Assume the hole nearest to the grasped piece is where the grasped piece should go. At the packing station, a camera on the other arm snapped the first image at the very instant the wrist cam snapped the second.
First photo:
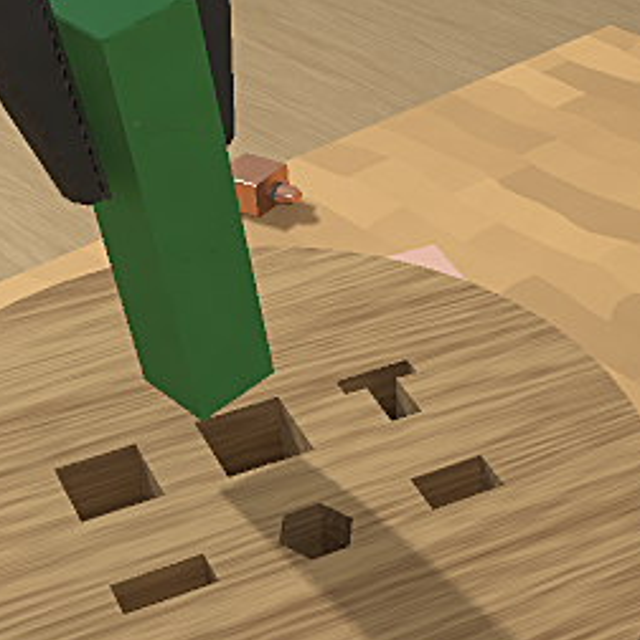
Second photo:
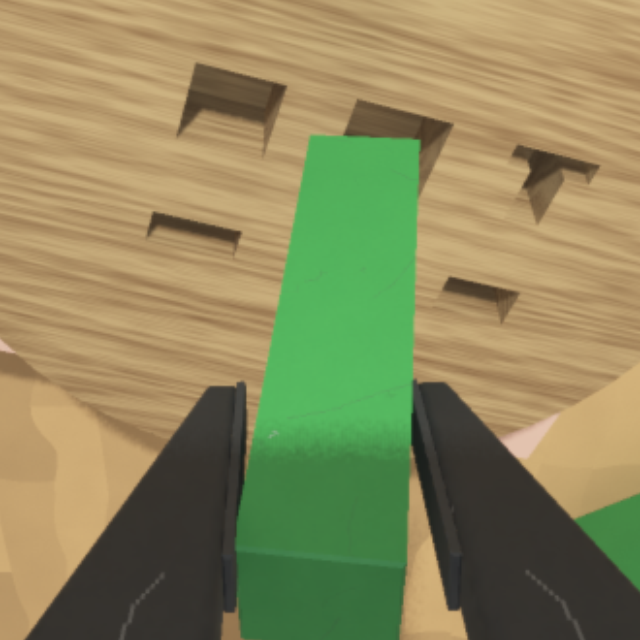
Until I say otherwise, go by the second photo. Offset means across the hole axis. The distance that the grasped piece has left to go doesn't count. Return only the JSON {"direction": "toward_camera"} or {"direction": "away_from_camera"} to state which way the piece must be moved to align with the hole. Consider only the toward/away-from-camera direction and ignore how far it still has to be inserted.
{"direction": "away_from_camera"}

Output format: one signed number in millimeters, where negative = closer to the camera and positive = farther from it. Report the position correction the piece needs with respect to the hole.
5.2

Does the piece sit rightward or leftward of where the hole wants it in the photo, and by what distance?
Leftward, 4.6 mm

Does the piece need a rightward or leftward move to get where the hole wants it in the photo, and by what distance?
Rightward, 4.6 mm

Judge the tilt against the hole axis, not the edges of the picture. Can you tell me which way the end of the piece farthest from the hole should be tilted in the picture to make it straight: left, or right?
Right

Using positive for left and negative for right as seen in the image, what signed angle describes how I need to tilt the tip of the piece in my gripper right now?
6°

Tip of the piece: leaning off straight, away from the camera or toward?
Away

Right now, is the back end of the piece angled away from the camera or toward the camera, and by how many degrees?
Toward the camera, 2 degrees

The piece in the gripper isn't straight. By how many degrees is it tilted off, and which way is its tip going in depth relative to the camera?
2°, tip away from the camera

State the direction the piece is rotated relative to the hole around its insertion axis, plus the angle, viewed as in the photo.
counterclockwise, 17°

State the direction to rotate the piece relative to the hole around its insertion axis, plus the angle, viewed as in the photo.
clockwise, 17°

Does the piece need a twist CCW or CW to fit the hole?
It needs a 17° twist CW.
